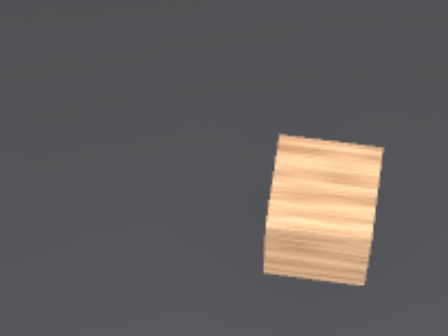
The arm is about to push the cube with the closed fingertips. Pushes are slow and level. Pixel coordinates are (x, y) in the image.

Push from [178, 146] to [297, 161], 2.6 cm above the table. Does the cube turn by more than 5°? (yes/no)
yes

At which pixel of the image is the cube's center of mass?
[322, 211]
